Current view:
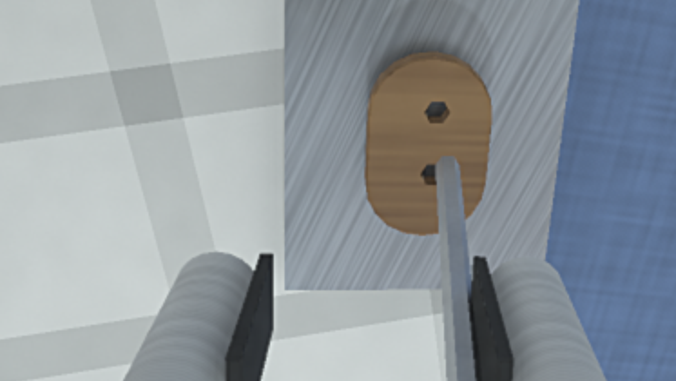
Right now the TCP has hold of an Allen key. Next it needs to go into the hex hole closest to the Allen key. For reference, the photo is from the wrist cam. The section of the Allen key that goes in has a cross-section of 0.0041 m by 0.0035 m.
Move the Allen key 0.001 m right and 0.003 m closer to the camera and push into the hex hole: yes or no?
No. Tilt the Allen key's back end 5° right and 2° farther from the camera, pivoting on its leading end. Then make that move, and slide it straight in.
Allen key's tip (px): (447, 165)
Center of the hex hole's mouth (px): (437, 112)
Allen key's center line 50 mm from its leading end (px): (460, 329)
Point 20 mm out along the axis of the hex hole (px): (451, 156)
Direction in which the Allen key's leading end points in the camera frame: [-0.06, -0.42, 0.90]
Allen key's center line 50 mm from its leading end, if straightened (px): (498, 330)
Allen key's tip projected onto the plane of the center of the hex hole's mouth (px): (436, 128)
